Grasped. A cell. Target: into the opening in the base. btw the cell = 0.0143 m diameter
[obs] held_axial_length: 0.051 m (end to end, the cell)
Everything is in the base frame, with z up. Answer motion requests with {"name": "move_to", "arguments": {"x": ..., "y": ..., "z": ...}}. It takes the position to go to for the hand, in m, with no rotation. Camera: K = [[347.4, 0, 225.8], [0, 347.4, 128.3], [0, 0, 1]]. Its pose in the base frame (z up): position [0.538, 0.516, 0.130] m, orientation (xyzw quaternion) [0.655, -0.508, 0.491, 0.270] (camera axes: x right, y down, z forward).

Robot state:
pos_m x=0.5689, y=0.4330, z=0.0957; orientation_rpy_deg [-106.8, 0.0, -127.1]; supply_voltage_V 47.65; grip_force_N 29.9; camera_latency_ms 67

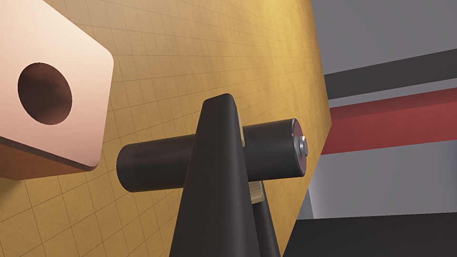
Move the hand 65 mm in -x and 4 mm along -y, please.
{"name": "move_to", "arguments": {"x": 0.5039, "y": 0.4290, "z": 0.0957}}
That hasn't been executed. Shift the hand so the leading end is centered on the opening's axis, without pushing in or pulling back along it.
{"name": "move_to", "arguments": {"x": 0.5814, "y": 0.4607, "z": 0.0957}}
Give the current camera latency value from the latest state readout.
67 ms
